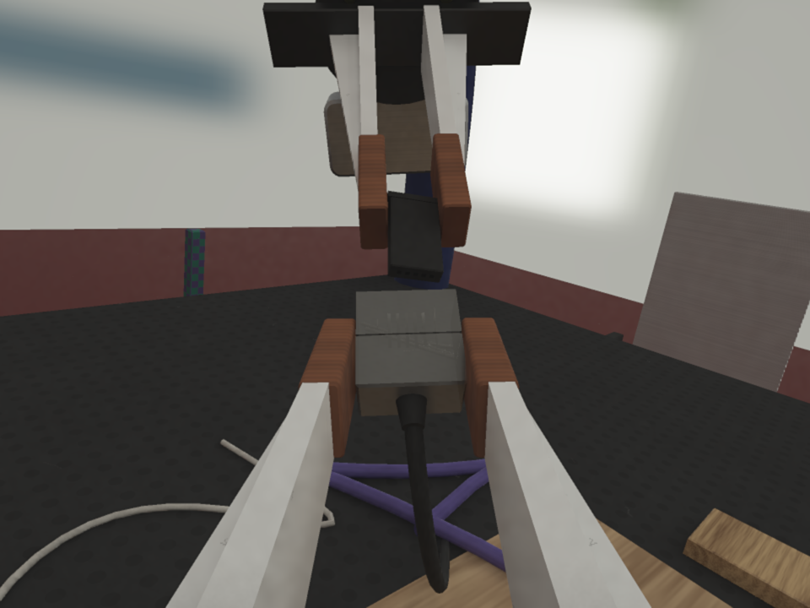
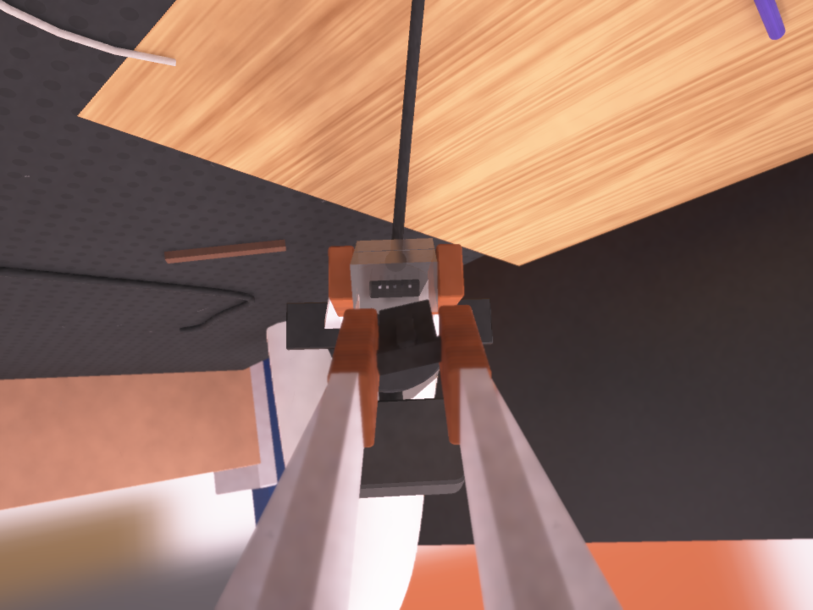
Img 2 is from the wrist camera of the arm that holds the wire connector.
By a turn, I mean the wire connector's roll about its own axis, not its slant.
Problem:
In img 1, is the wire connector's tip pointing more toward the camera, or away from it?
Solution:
Toward
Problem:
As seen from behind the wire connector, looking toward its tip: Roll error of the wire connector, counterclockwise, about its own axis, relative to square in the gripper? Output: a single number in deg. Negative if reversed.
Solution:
11
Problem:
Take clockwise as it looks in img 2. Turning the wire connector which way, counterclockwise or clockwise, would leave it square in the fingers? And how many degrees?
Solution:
11° clockwise
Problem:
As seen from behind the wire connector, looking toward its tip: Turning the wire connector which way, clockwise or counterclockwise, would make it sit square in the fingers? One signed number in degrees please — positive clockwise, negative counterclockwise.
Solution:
11
